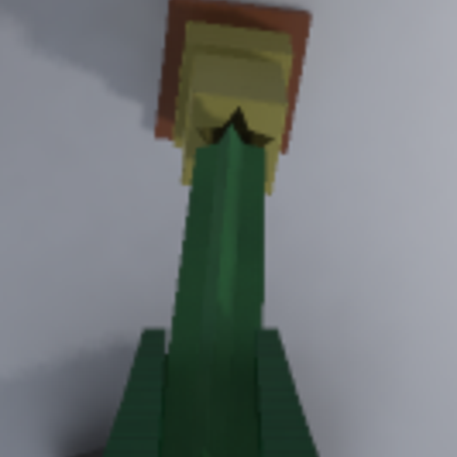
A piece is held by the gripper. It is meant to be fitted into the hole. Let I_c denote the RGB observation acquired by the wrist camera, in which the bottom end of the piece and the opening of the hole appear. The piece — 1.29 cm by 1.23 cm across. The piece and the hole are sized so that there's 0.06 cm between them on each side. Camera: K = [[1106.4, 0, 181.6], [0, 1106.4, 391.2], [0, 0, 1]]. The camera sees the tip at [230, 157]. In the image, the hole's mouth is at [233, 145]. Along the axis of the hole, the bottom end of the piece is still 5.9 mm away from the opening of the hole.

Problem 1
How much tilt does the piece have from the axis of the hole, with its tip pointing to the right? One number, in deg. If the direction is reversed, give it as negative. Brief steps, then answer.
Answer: Tip at [230, 157]
50 mm back along its center line: [220, 298]
If it were straight, that would be at [235, 291]
The difference has a component of 15.6 px to the left
At about 6.73 px/mm, that's 15.6 / 6.73 = 2.3 mm
Its tail end leans asin(2.3 / 50) = 3° that way, so its tip points to the right
So: 3
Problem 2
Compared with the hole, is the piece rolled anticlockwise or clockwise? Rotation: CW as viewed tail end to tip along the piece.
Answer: anticlockwise
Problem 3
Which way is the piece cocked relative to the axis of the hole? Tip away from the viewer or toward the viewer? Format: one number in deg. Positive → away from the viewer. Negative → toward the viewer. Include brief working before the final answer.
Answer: If it were straight, the piece would be seen about 23° from end-on
It's seen about 24° from end-on
Its tail end leans 24 - 23 = 1° away from the viewer, so its tip points toward the viewer
So: -1
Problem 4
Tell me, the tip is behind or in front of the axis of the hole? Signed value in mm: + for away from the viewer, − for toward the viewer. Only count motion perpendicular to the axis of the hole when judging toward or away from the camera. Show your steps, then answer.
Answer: Tip at [230, 157], hole at [233, 145]
Gap along the axis ≈ 5.9 mm
Pushed straight in, it lands at [230, 145]
Its miss has a component of 0.4 px toward the viewer
Scale that way ≈ 4.99 px/mm
Offset = 0.4 / 4.99 = 0.1 mm
So: -0.1
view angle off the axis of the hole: 22°
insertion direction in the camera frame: [0.02, -0.57, 0.82]
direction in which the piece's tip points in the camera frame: [0.07, -0.59, 0.80]
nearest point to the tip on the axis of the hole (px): [233, 158]
